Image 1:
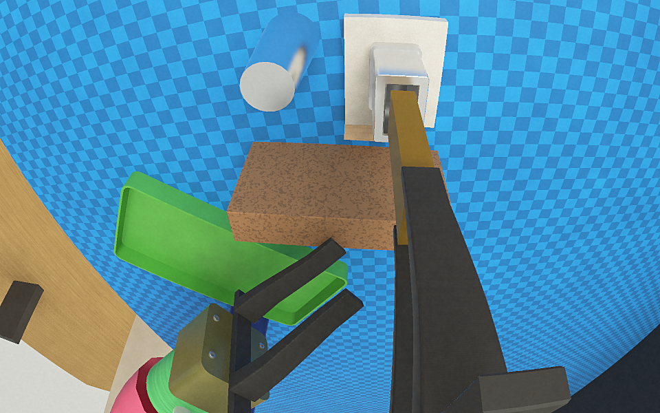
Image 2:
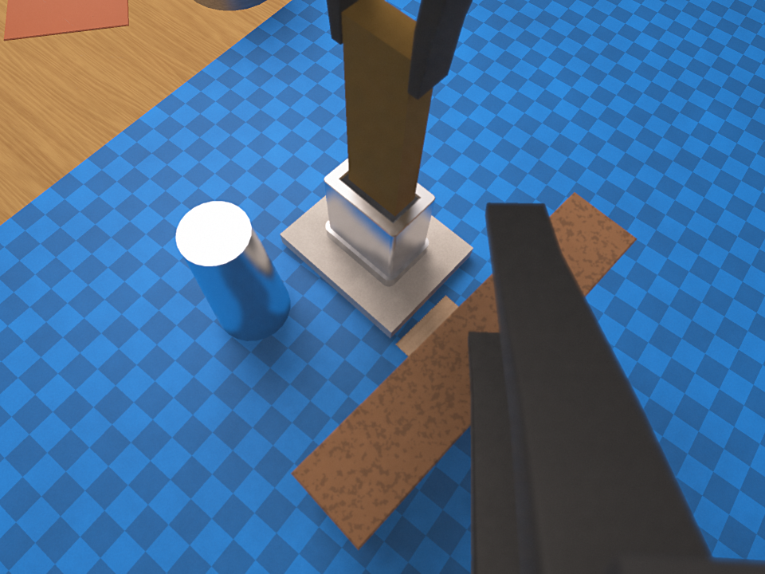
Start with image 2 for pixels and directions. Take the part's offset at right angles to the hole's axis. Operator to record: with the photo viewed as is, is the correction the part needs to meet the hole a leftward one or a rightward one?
Leftward

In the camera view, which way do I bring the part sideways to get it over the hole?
To the left
